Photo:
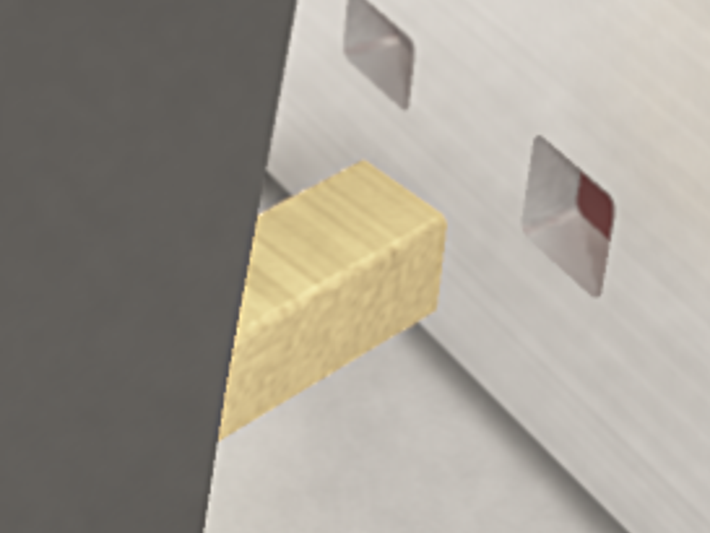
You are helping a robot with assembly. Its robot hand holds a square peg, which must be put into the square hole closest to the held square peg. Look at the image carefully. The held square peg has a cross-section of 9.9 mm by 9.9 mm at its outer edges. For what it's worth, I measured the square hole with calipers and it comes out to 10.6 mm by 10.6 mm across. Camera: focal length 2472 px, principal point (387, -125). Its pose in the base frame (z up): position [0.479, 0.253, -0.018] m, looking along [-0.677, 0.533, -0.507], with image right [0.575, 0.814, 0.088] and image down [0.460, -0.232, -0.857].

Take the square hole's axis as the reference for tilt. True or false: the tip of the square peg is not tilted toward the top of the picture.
False

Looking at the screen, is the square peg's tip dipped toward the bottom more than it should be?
No

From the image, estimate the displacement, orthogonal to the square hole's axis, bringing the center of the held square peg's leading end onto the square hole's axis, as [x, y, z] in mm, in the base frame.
[3.3, 0.0, -1.5]

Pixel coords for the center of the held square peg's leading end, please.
(397, 235)

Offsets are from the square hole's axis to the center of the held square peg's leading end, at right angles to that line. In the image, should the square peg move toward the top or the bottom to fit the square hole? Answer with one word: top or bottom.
bottom

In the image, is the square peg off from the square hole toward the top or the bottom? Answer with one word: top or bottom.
top

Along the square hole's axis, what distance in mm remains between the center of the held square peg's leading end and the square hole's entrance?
14.8 mm

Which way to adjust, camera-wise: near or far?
Near.

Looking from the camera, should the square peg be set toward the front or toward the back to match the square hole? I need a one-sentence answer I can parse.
It should be set toward the front.

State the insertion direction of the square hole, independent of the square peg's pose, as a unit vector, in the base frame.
[0.00, 1.00, 0.00]

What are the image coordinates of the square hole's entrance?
(567, 216)

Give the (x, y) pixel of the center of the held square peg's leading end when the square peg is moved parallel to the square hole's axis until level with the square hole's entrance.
(544, 179)

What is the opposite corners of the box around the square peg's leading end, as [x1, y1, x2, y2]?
[350, 156, 448, 316]

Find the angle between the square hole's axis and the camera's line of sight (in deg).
56 degrees

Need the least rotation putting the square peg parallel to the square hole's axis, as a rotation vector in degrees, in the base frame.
[0, 0, -9]

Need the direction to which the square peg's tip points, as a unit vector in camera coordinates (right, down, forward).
[0.71, -0.31, 0.63]

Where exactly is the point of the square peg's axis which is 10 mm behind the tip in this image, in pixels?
(304, 288)

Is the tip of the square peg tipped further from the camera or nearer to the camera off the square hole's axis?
further

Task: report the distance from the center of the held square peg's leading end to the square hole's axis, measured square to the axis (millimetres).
3.6 mm
